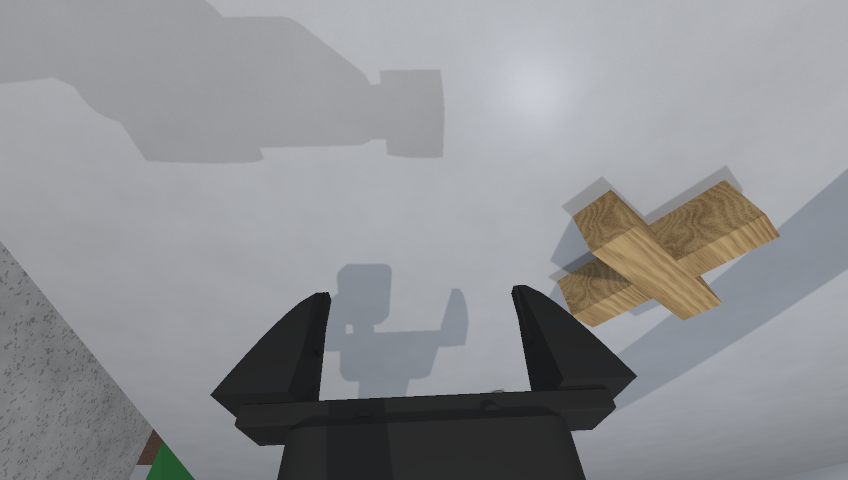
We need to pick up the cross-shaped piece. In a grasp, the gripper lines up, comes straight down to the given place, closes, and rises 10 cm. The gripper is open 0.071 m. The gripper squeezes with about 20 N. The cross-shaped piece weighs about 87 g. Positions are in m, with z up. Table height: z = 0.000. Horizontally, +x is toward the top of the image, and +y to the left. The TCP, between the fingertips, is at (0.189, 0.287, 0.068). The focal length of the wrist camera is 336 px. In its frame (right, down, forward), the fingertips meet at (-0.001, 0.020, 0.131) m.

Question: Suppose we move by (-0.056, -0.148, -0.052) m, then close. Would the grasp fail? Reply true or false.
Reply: false
